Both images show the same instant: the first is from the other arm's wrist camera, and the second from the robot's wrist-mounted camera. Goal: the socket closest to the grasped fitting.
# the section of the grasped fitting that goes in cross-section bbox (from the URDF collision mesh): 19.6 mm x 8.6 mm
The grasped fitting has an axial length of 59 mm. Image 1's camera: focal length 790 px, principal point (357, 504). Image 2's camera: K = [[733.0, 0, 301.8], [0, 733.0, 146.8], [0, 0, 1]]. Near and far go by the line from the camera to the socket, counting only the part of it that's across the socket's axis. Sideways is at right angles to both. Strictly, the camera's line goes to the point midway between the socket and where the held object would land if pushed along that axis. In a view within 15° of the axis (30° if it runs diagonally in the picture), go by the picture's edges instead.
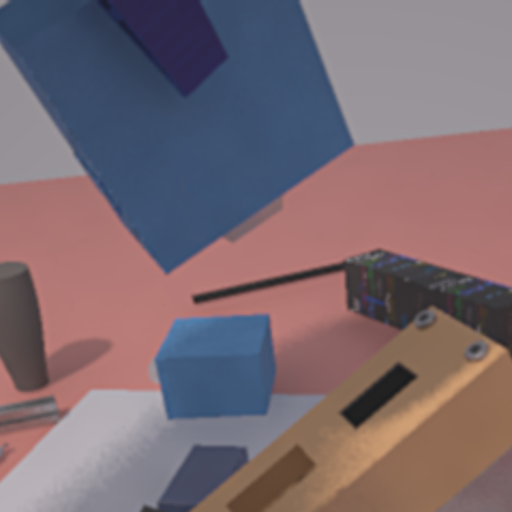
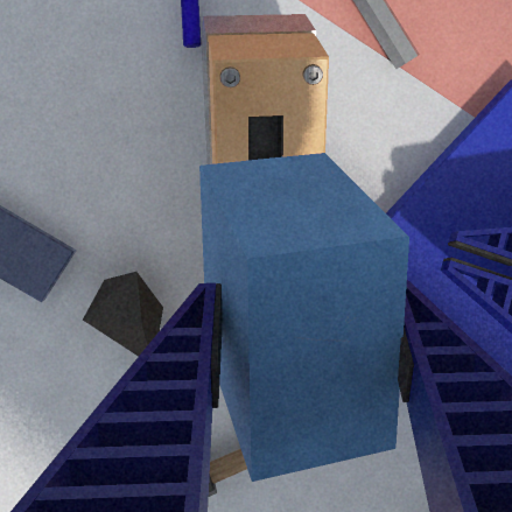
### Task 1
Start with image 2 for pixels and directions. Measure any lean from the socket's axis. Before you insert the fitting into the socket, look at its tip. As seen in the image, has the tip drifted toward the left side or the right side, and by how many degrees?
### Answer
The left side, 9 degrees

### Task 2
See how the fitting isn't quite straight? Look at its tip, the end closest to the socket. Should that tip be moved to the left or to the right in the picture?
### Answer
Right

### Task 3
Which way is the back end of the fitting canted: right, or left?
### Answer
It's canted right.

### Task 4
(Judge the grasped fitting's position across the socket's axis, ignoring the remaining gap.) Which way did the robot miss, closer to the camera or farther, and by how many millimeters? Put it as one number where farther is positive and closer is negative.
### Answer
-2.2 mm

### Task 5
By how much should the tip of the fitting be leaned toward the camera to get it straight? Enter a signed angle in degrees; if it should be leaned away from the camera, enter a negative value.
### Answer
4°

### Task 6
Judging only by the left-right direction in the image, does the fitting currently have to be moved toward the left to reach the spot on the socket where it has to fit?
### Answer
No

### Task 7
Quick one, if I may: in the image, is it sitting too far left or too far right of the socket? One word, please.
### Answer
left

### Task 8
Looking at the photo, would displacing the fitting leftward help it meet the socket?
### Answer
No
